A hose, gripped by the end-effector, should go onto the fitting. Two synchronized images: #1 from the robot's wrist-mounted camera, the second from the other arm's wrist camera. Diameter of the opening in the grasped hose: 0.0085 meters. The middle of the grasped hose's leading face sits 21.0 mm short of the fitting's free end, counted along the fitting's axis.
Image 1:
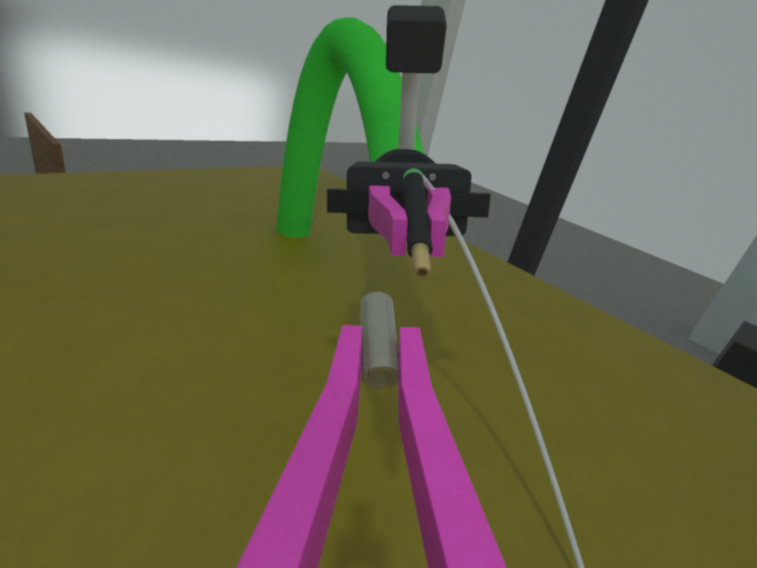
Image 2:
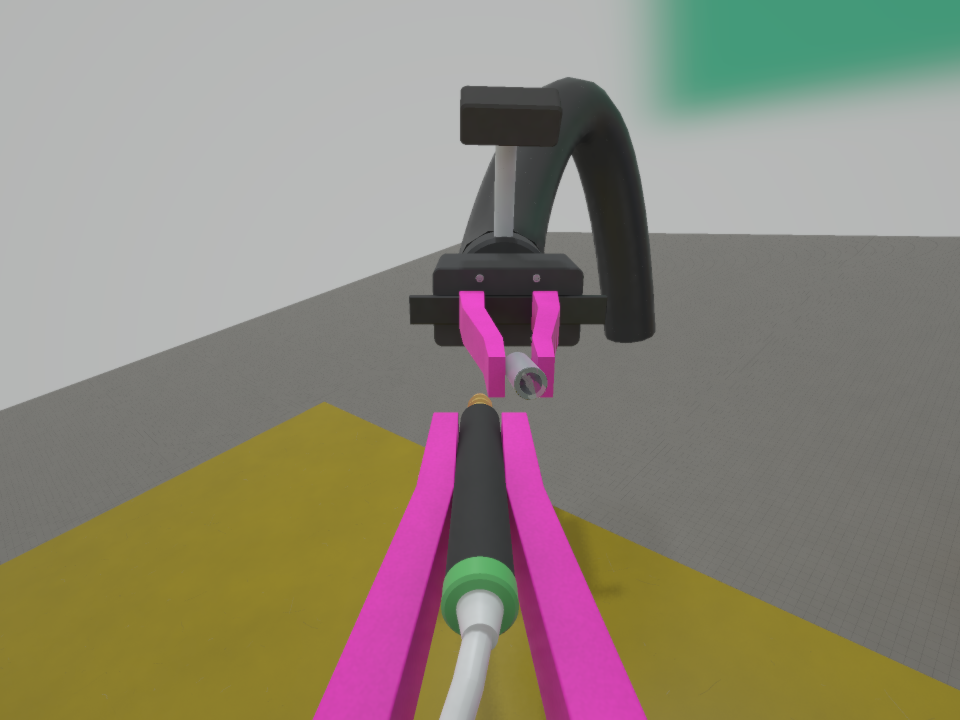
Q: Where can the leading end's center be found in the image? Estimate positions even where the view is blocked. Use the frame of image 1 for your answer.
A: (376, 303)
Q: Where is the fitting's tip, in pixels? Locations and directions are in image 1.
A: (422, 273)
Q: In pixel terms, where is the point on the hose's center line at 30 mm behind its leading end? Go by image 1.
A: (380, 365)
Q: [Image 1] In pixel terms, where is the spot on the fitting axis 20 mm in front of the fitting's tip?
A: (424, 303)
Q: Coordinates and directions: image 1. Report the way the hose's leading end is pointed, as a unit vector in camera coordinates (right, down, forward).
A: [-0.05, -0.67, 0.74]
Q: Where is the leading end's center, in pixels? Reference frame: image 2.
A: (530, 383)
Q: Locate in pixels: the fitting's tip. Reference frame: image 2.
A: (480, 402)
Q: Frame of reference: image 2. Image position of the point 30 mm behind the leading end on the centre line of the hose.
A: (518, 368)
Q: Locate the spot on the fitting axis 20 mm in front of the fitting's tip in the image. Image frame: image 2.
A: (480, 384)
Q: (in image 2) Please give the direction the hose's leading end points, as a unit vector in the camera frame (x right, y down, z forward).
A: [0.08, 0.17, -0.98]
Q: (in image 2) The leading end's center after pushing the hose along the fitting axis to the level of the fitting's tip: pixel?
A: (536, 402)
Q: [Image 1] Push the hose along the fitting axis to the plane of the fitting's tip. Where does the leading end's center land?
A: (377, 271)
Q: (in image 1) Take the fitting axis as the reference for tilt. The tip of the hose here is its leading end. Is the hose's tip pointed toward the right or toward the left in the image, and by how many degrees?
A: Toward the left, 4°
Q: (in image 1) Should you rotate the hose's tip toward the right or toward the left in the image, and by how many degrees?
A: Toward the right, 4°
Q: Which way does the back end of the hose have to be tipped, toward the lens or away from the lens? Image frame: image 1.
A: Toward the lens
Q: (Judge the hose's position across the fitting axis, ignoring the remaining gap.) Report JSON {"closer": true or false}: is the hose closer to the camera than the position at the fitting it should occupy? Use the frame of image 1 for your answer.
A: {"closer": true}
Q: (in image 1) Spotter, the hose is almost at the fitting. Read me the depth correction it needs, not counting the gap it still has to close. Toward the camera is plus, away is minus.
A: -1 mm
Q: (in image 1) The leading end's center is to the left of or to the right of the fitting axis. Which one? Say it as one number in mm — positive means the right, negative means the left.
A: -19
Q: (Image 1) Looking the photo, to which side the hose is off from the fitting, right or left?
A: Left
